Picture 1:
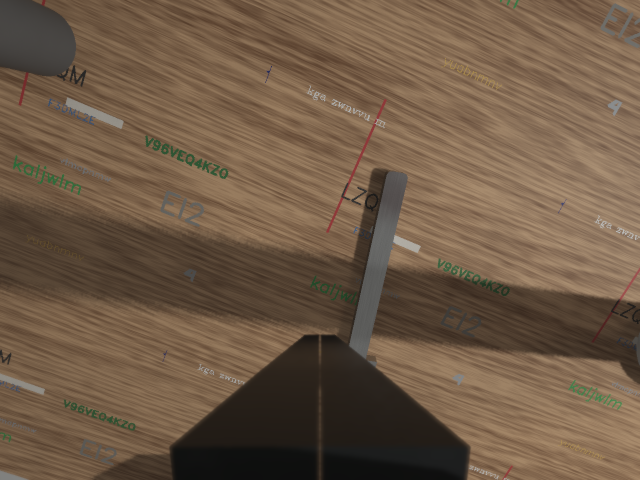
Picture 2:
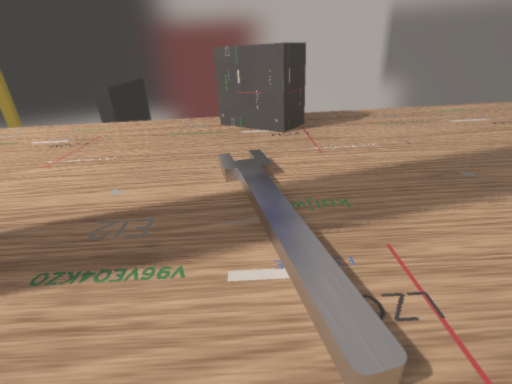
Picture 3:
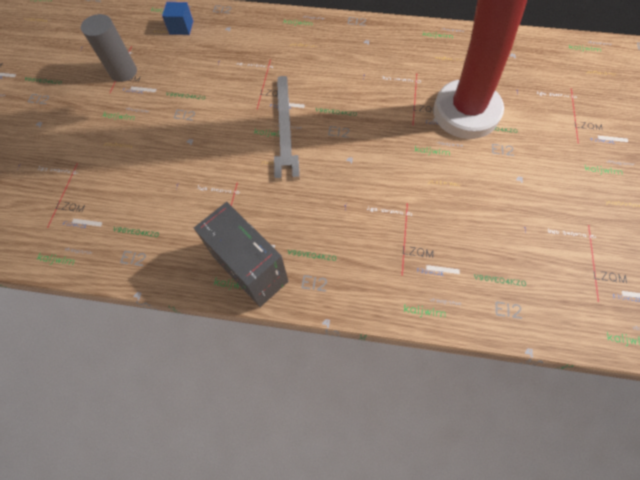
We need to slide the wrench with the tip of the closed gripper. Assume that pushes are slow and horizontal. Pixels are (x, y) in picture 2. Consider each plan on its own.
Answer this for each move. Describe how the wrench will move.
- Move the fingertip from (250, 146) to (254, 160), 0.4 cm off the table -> It slides along with almost no turn.
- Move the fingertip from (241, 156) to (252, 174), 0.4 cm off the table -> It slides along with almost no turn.
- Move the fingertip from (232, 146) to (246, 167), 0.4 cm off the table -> It slides along with almost no turn.
